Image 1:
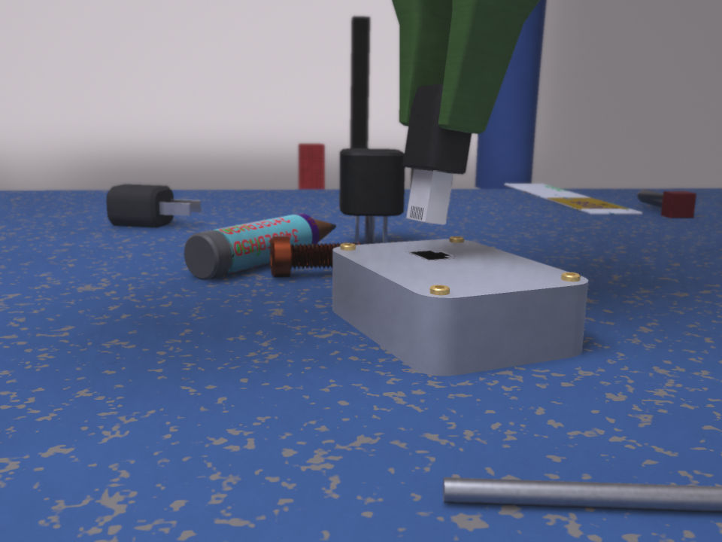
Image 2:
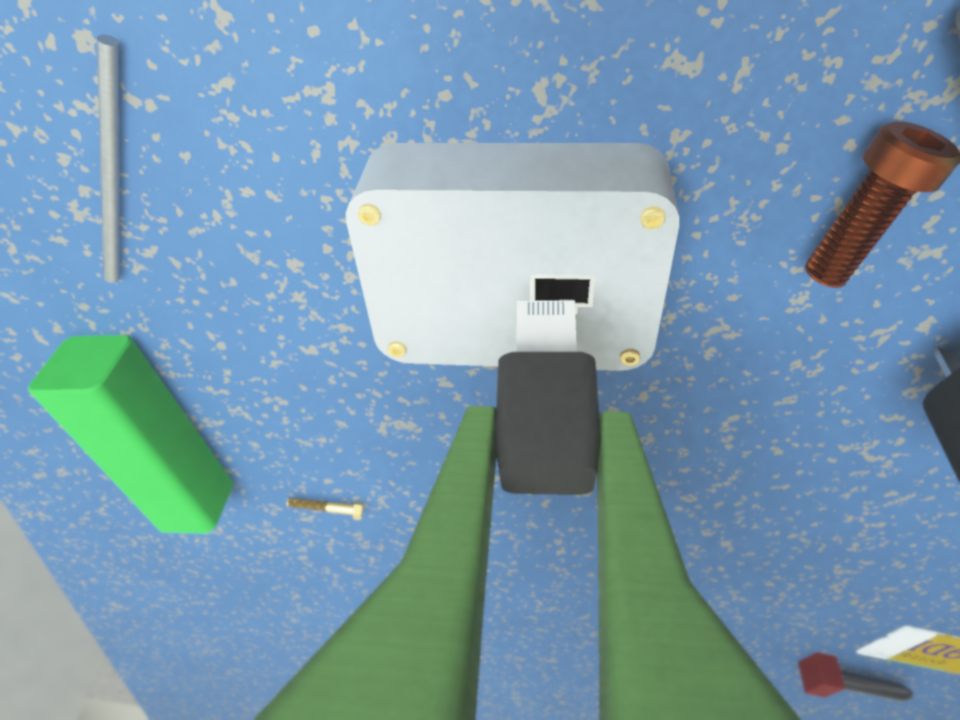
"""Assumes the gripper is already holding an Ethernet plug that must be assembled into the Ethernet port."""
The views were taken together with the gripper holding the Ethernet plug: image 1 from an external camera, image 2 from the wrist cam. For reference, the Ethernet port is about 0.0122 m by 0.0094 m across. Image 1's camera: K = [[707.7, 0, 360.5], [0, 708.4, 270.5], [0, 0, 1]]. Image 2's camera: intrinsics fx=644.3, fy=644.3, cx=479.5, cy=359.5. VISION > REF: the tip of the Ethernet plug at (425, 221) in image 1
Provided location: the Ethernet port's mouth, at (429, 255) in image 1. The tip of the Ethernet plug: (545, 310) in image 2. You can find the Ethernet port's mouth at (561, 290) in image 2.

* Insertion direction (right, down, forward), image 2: [0.10, -0.72, 0.69]
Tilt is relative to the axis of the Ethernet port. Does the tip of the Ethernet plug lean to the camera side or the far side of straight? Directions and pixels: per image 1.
It leans to the camera side, by 7°.
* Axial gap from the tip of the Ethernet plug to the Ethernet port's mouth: 11.0 mm
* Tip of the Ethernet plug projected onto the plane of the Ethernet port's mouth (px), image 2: (546, 277)
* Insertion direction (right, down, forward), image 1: [-0.02, 0.97, 0.22]
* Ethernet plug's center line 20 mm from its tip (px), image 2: (546, 391)
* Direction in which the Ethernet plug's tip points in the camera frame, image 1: [-0.14, 0.98, 0.12]
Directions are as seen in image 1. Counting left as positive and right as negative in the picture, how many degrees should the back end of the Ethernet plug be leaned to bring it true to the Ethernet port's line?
7°
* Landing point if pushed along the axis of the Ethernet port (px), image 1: (424, 258)
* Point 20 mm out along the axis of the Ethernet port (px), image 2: (560, 354)
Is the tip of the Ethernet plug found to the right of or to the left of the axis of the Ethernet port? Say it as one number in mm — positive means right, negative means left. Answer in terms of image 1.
-1.7
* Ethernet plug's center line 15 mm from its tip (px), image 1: (433, 170)
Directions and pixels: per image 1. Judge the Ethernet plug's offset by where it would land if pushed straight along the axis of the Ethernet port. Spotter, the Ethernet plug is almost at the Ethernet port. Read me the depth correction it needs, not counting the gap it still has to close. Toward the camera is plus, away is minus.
-4.8 mm
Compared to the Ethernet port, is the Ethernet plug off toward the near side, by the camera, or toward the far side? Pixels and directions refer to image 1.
Toward the near side, 4.8 mm.
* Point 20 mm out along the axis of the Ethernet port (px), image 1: (432, 189)
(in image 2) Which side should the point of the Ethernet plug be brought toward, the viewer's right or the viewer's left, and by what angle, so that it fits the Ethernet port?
The viewer's right, 2°
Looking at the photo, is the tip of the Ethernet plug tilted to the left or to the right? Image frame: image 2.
To the left.
